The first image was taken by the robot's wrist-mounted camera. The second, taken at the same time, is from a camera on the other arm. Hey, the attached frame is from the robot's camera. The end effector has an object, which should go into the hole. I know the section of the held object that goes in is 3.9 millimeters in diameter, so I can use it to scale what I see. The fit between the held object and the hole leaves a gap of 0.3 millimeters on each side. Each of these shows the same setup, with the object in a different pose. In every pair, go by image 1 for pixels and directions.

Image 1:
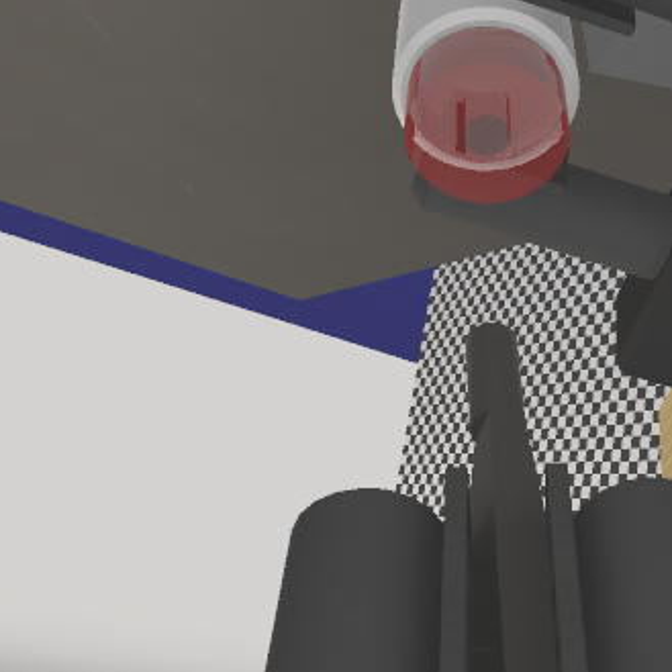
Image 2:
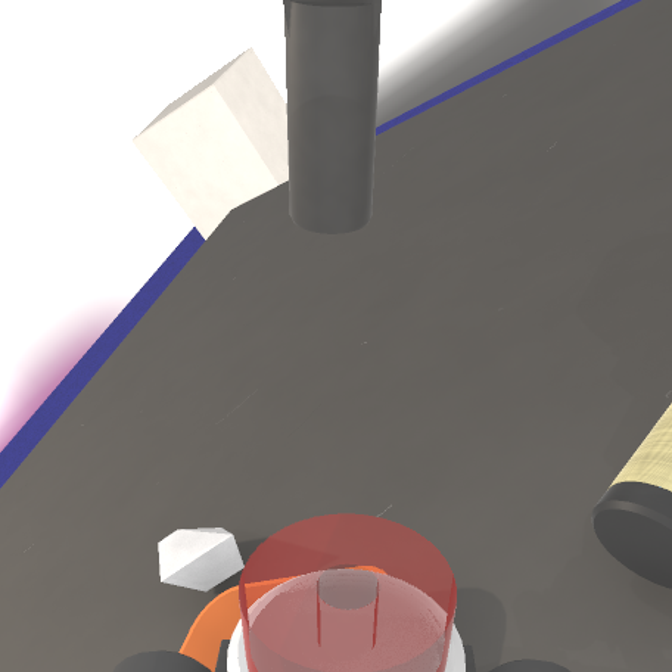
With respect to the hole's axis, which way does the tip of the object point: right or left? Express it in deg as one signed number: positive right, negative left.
-2
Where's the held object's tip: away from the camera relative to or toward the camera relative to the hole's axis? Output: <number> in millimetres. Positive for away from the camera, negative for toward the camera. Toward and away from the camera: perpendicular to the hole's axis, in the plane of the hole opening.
1.3
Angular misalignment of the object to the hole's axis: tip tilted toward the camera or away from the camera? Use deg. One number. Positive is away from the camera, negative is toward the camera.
0
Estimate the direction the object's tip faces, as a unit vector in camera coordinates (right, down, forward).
[-0.07, -0.66, 0.75]

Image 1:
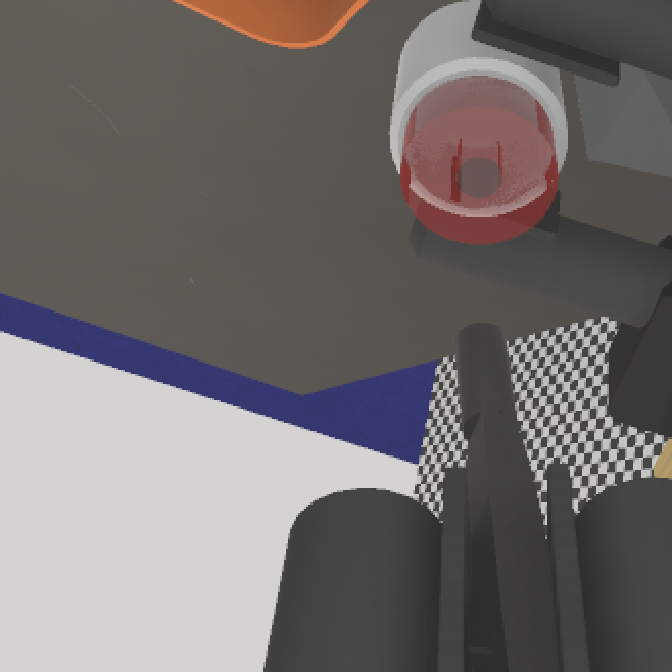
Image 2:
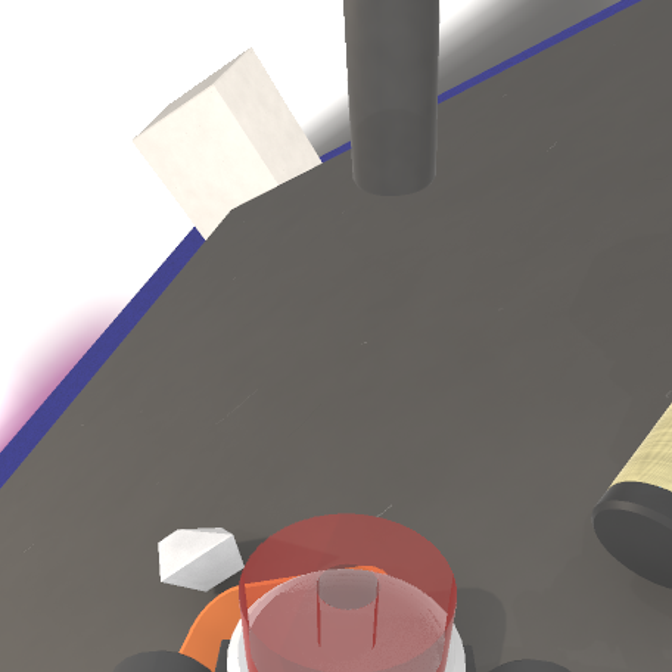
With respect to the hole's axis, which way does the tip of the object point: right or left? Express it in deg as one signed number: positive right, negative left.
-4
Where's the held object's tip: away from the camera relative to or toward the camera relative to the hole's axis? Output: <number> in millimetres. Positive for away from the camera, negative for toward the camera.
-1.8
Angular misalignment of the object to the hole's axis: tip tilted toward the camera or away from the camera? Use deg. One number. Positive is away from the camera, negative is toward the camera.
-6
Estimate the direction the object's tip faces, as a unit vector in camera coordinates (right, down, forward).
[-0.11, -0.66, 0.74]

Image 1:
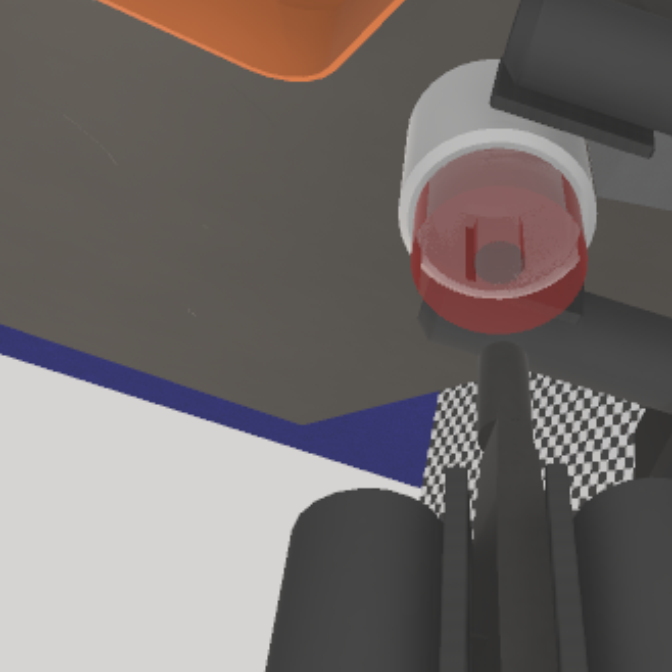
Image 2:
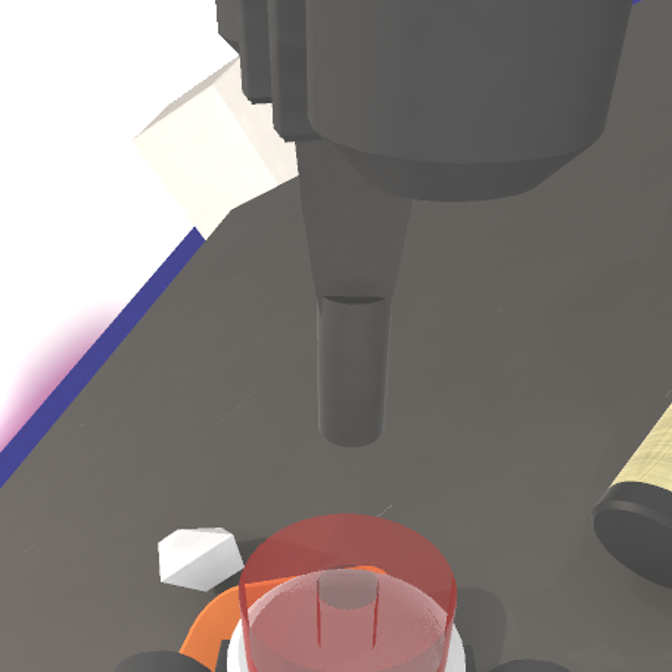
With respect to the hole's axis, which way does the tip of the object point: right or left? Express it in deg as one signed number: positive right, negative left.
0
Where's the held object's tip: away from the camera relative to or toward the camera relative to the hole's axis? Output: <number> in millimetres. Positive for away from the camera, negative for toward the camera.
0.0
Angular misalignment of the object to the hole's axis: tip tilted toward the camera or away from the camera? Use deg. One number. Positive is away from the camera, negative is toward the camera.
0
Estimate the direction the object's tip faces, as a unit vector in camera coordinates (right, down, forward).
[-0.04, -0.57, 0.82]

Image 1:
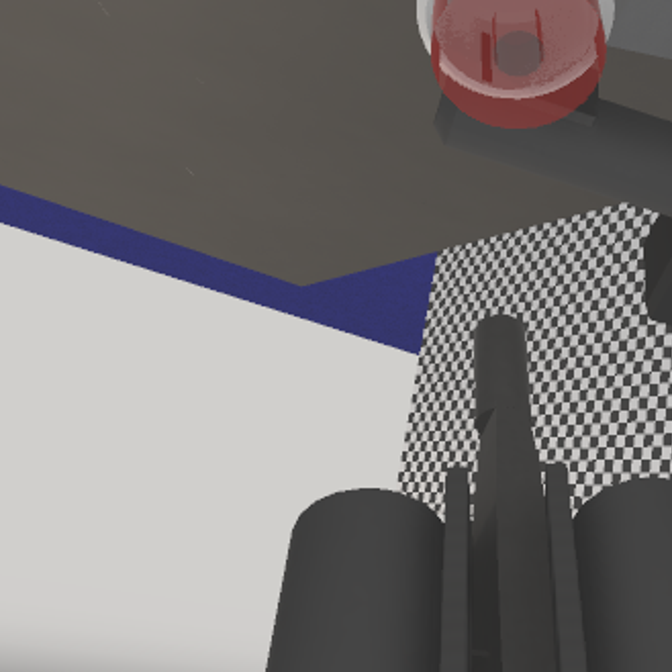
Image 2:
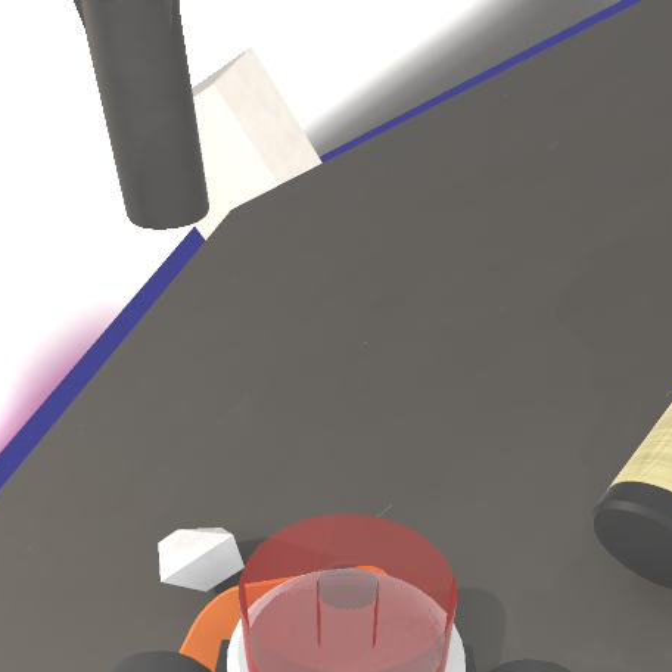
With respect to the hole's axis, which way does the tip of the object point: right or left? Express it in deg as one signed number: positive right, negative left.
0
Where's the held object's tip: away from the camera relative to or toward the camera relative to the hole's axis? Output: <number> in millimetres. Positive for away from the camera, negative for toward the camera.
8.5
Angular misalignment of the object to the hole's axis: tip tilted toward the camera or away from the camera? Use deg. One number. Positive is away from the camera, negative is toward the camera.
-3
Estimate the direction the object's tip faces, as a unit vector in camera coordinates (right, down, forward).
[-0.05, -0.70, 0.71]
